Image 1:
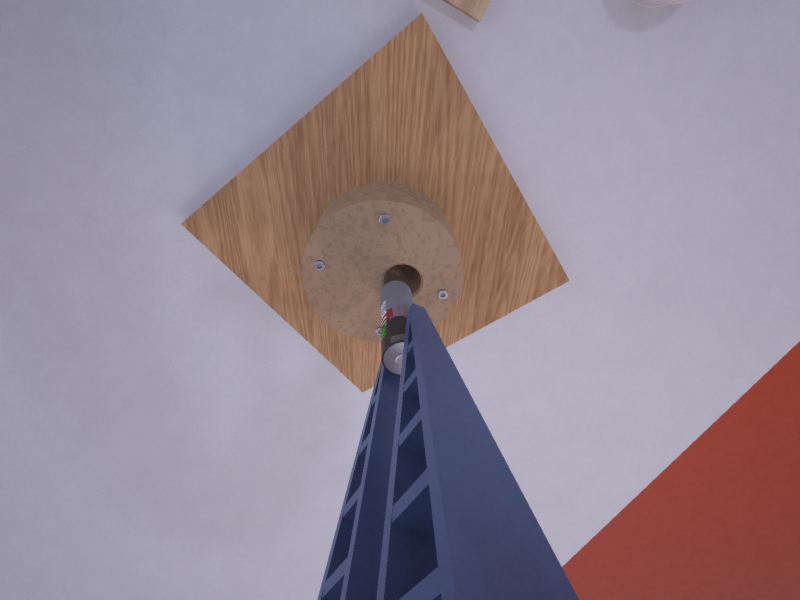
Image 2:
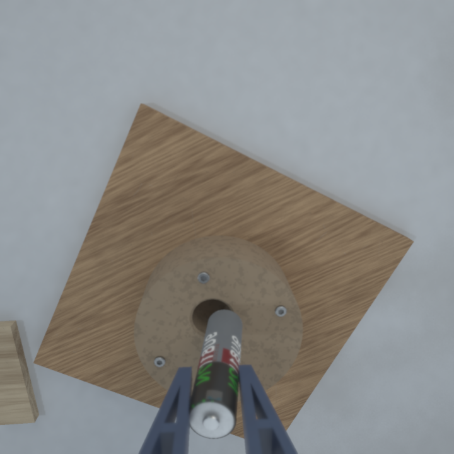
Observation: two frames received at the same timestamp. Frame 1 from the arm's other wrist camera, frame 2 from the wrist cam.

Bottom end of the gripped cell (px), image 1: [395, 294]
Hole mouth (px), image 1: [402, 282]
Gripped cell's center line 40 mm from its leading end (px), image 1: [401, 342]
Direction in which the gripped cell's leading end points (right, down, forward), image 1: [-0.06, -0.44, 0.90]
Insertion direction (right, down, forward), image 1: [-0.01, -0.53, 0.85]
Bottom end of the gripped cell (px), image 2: [225, 324]
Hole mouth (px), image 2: [212, 318]
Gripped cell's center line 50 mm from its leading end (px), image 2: [211, 420]
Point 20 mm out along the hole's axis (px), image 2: [212, 347]
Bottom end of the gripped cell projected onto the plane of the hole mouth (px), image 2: [224, 319]
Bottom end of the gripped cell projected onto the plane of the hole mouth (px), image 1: [395, 290]

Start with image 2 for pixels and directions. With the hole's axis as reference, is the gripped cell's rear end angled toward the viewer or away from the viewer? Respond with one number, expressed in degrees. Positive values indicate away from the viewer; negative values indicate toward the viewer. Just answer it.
0

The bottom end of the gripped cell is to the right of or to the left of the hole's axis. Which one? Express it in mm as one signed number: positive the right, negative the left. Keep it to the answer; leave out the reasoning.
5

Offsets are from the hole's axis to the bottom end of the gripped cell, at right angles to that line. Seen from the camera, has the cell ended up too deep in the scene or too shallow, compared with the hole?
Too deep

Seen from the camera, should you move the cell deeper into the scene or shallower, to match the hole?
Shallower
